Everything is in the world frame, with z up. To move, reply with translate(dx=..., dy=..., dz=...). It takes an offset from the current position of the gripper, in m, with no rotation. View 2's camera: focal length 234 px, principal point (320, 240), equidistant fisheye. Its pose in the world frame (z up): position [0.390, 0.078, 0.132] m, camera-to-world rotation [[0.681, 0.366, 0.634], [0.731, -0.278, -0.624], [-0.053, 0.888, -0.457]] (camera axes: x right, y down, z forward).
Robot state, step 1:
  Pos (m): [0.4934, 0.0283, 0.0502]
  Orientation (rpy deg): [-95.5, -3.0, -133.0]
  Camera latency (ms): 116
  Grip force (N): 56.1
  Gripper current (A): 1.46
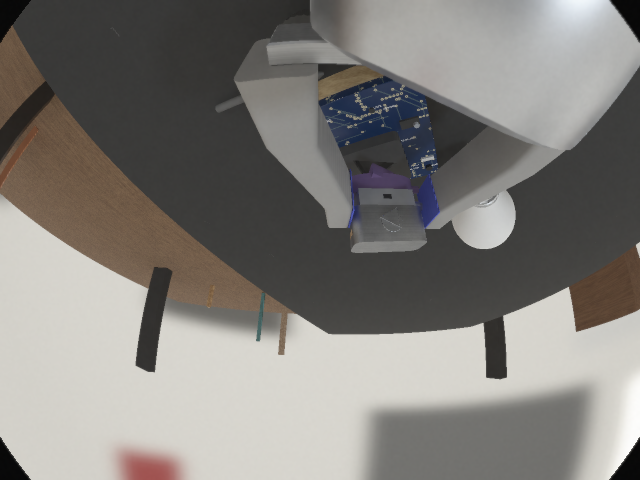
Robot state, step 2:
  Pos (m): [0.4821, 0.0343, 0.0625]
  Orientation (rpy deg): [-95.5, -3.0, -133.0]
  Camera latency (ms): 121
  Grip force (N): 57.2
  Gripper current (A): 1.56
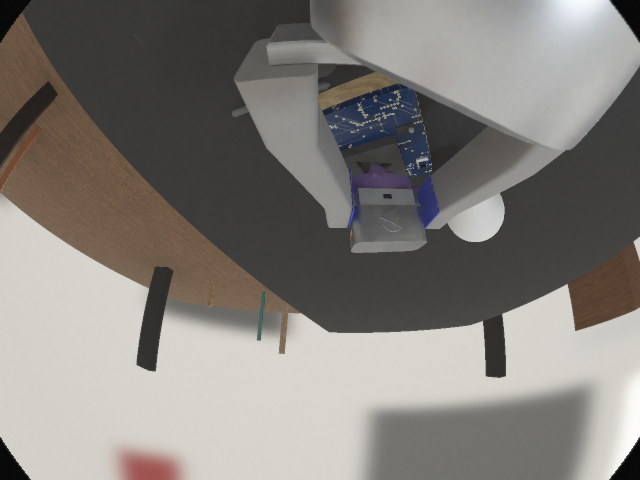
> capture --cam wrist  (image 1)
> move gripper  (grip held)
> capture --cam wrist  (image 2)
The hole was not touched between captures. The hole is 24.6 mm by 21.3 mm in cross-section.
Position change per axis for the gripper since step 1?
[-0.0113, 0.0060, 0.0123]
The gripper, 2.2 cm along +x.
translate(dx=0.0220, dy=0.0000, dz=0.0000)
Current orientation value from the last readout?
[-95.5, -3.0, -133.0]
